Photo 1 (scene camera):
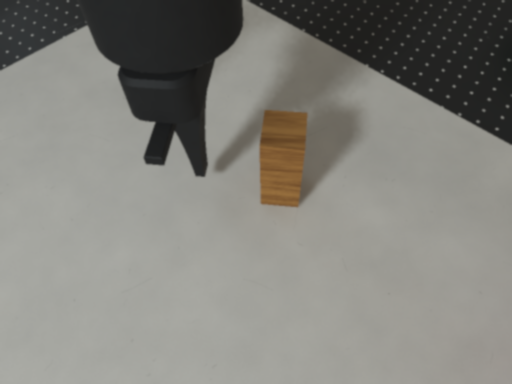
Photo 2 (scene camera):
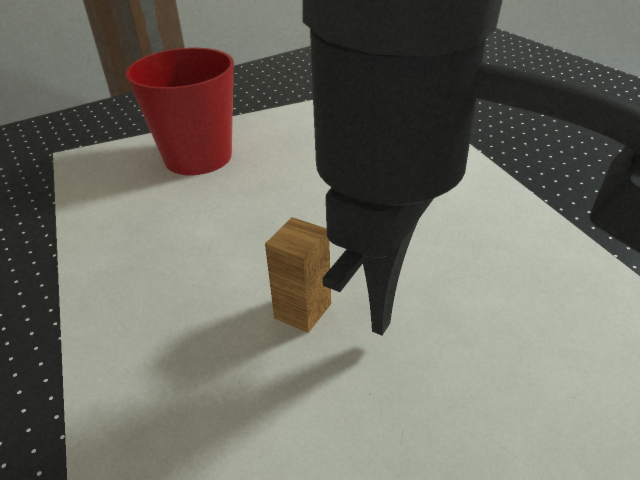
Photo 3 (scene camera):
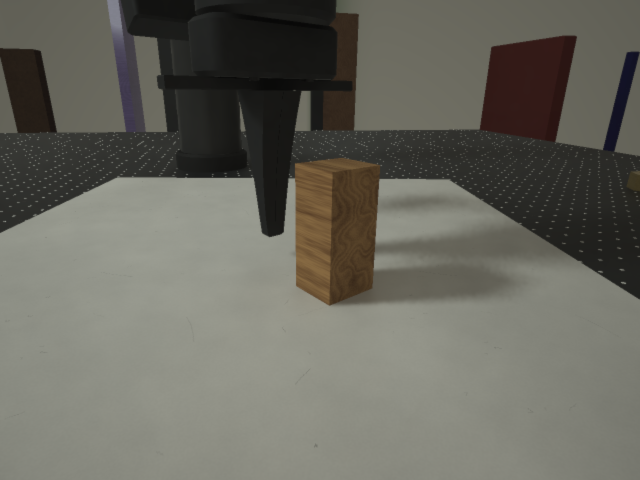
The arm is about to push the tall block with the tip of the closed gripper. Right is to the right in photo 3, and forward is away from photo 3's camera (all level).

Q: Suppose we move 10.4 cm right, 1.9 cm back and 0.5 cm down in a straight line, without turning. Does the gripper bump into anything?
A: No.
